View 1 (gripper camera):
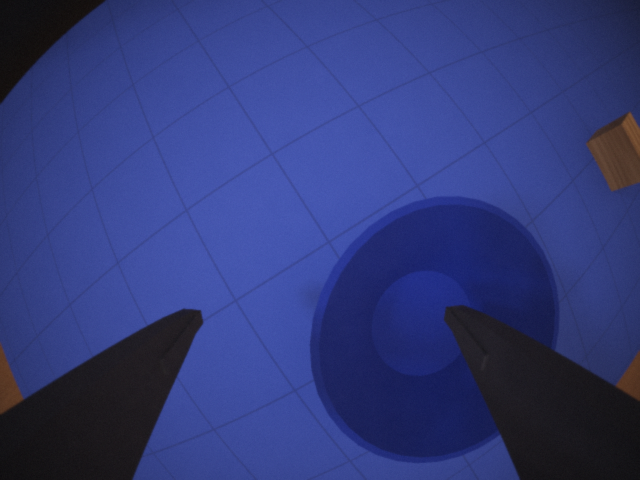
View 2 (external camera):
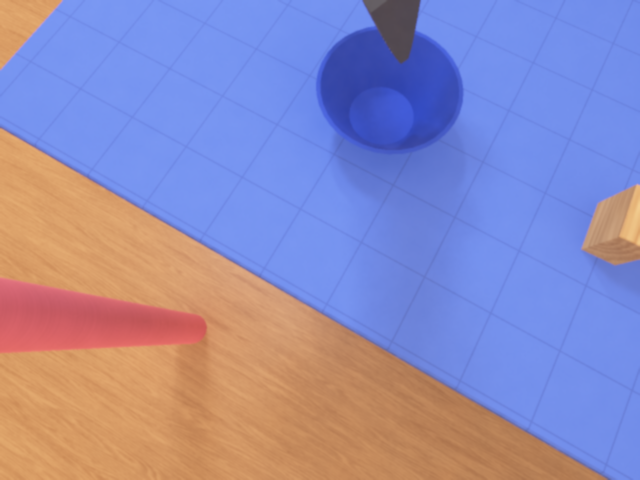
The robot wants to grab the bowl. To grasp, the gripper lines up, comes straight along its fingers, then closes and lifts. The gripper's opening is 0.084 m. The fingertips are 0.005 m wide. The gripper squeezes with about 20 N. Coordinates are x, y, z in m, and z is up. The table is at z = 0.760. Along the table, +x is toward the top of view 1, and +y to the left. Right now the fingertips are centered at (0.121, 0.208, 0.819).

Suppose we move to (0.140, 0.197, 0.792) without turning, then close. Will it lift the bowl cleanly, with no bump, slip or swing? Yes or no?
No

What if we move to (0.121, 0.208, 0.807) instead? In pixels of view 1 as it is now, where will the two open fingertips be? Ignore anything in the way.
(214, 312) and (432, 309)

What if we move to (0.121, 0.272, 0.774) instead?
(133, 296) and (278, 302)

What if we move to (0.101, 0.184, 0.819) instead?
(270, 375) and (496, 358)

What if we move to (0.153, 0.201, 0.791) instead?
(243, 234) and (433, 231)

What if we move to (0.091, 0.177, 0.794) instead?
(298, 379) and (479, 364)

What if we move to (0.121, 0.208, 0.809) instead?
(213, 312) and (433, 309)

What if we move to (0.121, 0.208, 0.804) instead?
(217, 311) and (429, 308)
